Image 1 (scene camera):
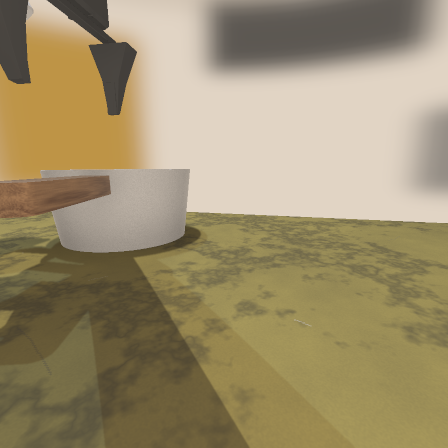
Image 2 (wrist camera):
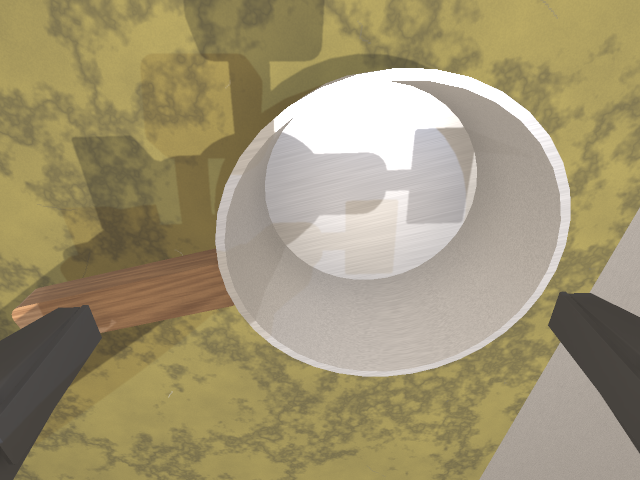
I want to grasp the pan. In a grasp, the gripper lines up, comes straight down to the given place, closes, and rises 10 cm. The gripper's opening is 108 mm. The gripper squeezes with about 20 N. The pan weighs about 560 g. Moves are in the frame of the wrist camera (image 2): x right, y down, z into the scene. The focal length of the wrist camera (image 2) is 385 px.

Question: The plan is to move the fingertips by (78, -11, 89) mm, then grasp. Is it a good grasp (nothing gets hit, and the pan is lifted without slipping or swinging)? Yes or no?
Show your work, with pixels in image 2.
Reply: Open fingertips: (373, 258) and (605, 251)
Their height above the table: 42 mm
Way in: clear.
The fingers overlap it by 24 mm from their tips.
Width at the pads: 9 mm
Once gripped, the pads press on it about 20° from head-on.
Weight: about 560 g
Center of mass: (364, 214), 69 mm horizontally from the middle of where it's gripped
That's more twist than the pads can resist.
Answer: No

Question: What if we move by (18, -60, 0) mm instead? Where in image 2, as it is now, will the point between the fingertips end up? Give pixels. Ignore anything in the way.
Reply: (401, 60)

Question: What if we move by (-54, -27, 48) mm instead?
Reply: (173, 214)
